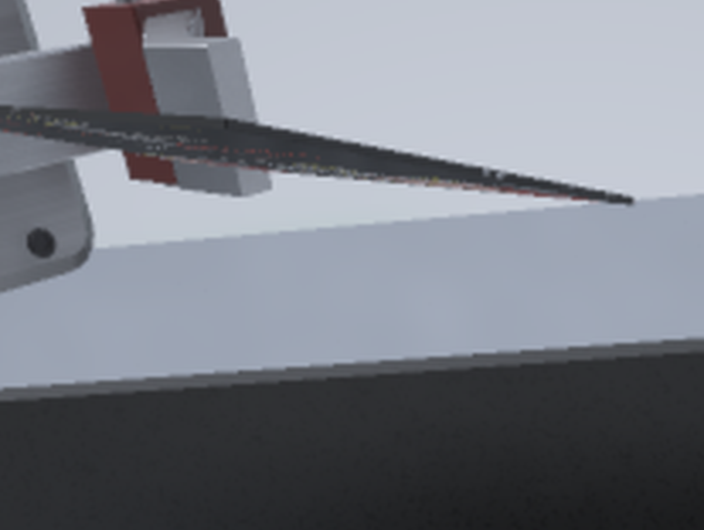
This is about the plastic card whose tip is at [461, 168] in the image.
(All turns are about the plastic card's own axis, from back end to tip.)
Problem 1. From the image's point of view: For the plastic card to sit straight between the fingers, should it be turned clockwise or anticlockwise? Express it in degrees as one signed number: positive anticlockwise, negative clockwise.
+19
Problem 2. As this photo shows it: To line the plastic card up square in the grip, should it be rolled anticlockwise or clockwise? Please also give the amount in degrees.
anticlockwise, 19°
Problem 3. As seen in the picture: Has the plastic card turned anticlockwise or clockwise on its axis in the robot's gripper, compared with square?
clockwise
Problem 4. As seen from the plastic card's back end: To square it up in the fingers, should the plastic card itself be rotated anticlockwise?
no
